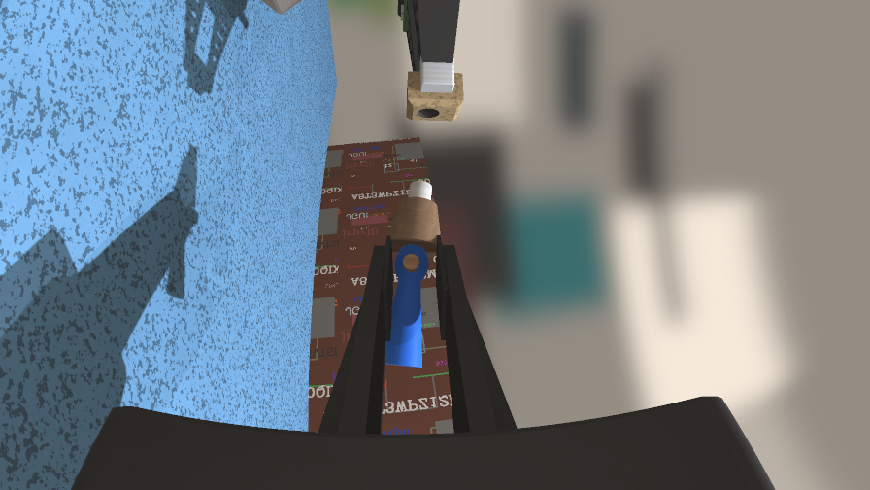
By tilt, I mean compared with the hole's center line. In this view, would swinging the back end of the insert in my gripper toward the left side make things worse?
Yes

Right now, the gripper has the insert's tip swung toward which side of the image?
Right

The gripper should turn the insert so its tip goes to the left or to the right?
So the tip goes to the left.

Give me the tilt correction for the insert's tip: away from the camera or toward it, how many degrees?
Toward the camera, 13°

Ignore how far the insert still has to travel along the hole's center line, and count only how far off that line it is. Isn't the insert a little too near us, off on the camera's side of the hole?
No

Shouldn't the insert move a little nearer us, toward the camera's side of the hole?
Yes

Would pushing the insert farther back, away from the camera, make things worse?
Yes

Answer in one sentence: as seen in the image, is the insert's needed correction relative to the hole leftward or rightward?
Its needed correction is rightward.

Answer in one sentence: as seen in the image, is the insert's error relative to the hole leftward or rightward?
Its error is leftward.
